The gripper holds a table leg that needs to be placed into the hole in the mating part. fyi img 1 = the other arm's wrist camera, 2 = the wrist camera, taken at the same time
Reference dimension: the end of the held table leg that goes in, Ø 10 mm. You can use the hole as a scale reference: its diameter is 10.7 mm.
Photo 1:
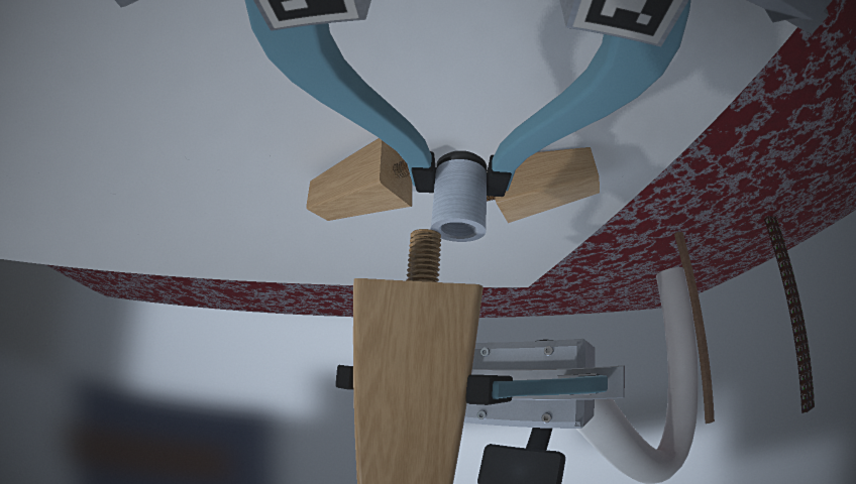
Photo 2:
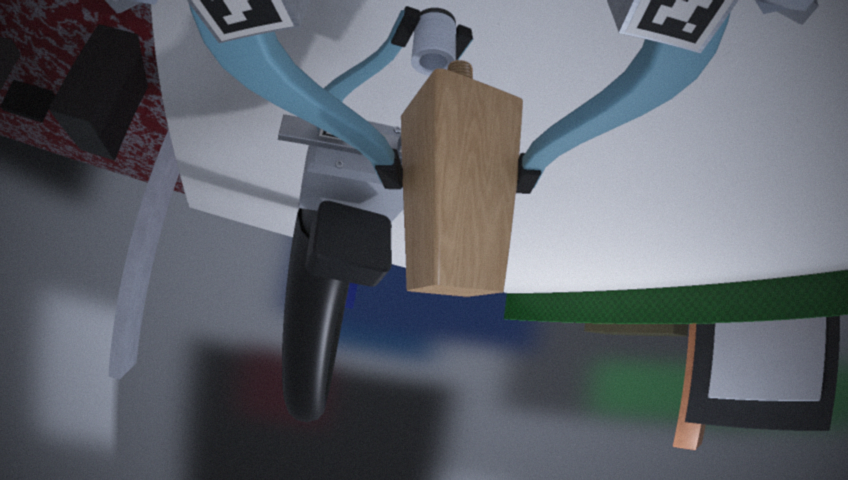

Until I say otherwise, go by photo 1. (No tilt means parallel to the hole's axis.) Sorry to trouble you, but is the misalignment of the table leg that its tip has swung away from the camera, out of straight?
No
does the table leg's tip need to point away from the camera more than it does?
yes
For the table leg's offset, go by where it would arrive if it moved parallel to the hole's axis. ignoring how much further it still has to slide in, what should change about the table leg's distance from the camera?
make it closer
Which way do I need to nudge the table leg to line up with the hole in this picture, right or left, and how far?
Right, 10 mm
